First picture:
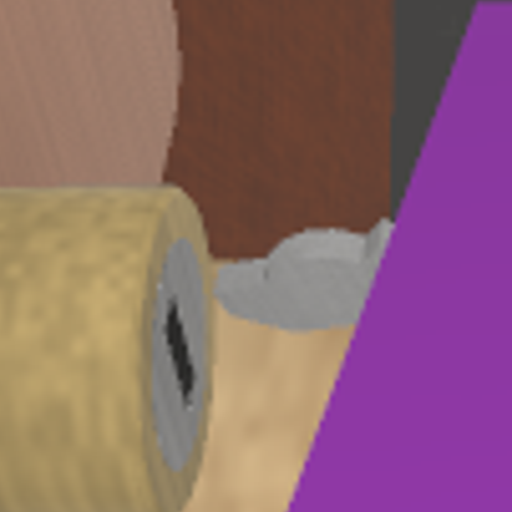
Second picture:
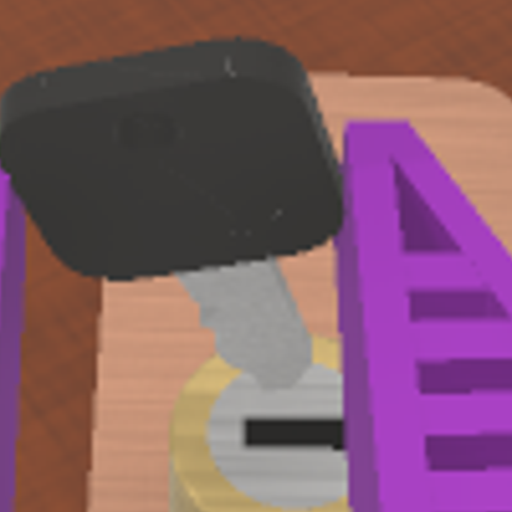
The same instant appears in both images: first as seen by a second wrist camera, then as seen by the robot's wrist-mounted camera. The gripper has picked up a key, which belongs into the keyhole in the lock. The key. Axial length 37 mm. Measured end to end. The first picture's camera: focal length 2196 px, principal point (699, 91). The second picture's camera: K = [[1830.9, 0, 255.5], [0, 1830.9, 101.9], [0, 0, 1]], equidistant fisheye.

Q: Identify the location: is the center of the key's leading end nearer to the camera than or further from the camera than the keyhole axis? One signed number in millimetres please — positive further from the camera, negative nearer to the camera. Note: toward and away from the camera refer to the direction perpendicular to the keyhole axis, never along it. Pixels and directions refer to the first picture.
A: 1
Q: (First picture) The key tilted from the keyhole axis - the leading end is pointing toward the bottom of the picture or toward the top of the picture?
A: Down
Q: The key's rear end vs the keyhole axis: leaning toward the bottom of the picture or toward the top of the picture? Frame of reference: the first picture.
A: Up
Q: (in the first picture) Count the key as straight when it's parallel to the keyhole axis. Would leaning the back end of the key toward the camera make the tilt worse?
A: Yes
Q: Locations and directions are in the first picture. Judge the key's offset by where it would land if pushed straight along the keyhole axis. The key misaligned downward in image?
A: No
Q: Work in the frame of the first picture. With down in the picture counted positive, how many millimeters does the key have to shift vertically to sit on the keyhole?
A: 4 mm
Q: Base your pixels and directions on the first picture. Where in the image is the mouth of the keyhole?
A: (179, 353)
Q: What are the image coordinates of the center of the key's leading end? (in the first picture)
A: (224, 290)
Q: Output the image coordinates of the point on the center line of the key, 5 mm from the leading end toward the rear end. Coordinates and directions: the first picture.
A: (306, 278)
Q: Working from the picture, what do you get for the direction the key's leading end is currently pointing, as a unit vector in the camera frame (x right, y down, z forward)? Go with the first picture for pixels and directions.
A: [-0.96, 0.15, 0.23]
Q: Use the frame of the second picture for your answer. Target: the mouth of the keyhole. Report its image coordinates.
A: (294, 433)
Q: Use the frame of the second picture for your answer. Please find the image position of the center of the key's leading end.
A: (276, 378)
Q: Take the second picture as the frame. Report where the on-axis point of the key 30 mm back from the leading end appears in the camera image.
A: (164, 147)
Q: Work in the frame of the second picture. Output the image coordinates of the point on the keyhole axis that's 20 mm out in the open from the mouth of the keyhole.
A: (310, 278)
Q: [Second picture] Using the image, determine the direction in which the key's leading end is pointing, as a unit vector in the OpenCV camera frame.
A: [0.24, 0.59, 0.77]
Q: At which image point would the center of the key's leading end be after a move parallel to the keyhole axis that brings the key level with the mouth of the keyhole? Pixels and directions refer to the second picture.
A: (275, 394)
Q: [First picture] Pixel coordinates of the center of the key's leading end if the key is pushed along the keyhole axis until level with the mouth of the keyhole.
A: (185, 290)
